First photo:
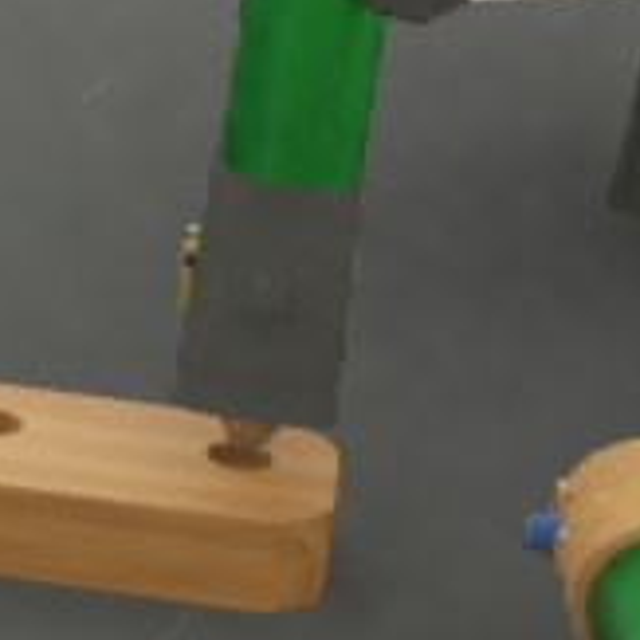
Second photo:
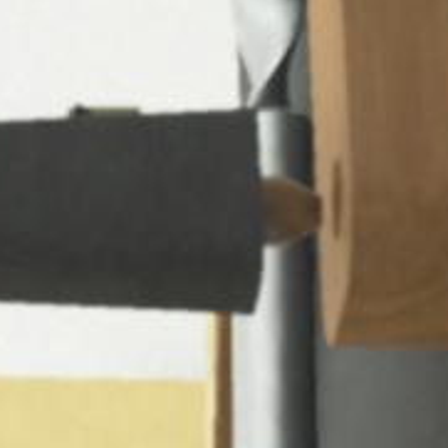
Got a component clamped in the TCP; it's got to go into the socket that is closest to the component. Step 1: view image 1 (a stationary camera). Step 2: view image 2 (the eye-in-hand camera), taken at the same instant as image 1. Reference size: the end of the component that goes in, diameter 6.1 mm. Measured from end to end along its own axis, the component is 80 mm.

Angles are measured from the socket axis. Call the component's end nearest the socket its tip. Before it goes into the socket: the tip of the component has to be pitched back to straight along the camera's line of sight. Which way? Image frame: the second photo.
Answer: Toward the lens

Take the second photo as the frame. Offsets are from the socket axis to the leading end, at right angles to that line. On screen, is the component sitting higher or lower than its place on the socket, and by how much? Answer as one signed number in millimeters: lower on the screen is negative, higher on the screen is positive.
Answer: -1 mm
